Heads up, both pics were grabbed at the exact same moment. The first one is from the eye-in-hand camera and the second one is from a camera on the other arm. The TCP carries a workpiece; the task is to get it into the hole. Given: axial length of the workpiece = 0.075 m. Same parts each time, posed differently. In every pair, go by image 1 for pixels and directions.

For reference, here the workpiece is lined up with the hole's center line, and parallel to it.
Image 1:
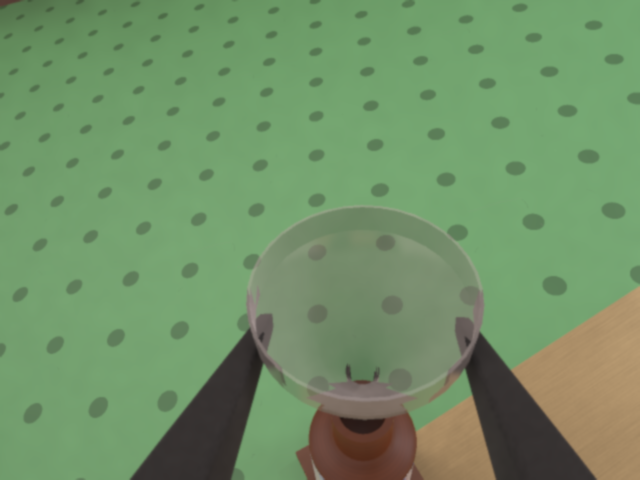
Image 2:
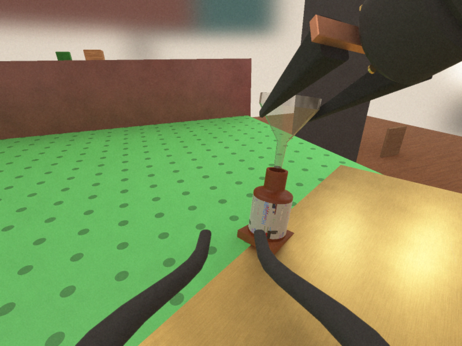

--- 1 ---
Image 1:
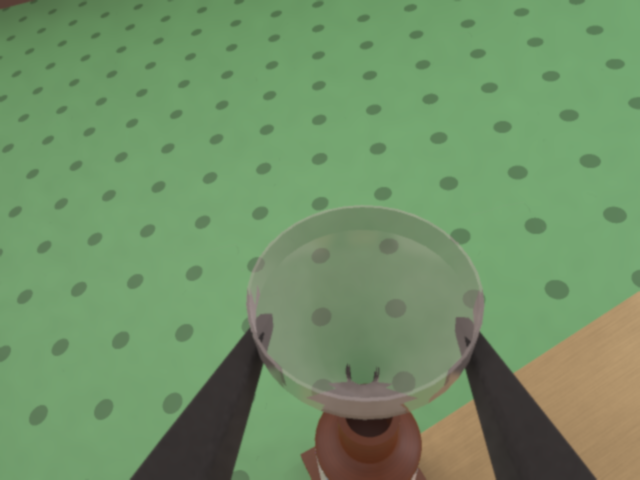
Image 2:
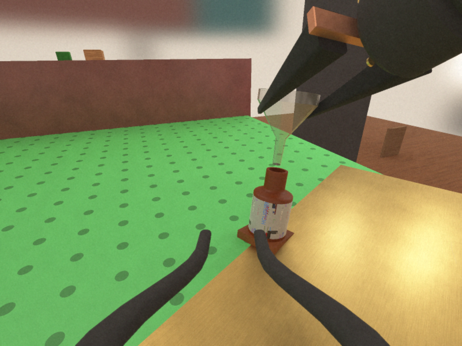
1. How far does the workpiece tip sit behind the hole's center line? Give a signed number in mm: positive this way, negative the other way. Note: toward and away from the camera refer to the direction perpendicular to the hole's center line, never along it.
-0.2

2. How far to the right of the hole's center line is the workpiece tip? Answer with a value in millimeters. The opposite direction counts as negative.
-2.4

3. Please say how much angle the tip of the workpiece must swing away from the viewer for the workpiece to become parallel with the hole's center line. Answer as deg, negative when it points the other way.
-0.1
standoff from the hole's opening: 6.5 mm

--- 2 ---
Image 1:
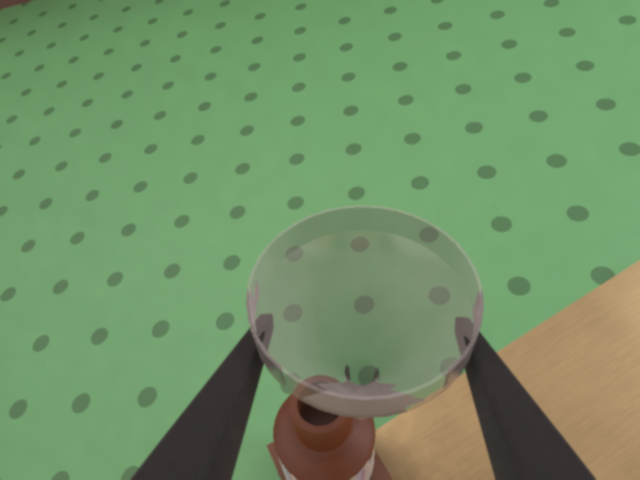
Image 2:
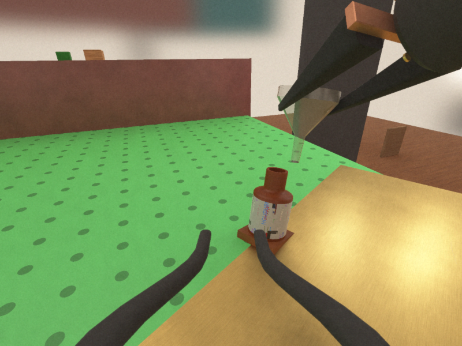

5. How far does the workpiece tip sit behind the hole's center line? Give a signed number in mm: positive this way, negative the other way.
-7.7

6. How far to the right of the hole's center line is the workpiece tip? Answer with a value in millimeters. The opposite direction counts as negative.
15.6

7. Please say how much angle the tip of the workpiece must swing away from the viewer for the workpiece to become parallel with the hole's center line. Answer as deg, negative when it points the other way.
0.5
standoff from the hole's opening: 11.3 mm

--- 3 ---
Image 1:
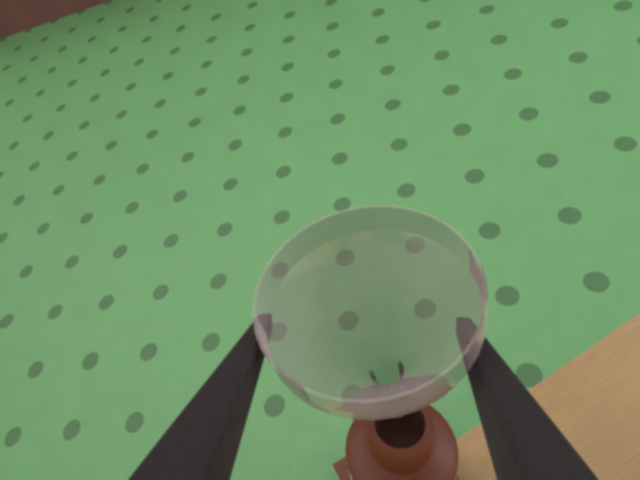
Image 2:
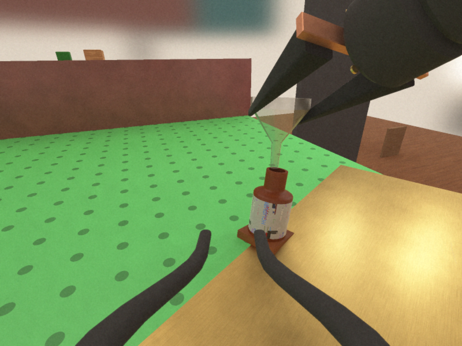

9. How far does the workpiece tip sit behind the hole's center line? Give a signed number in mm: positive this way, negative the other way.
5.8

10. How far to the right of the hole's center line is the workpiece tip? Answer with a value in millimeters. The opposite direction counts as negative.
-0.9
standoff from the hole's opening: 0.9 mm
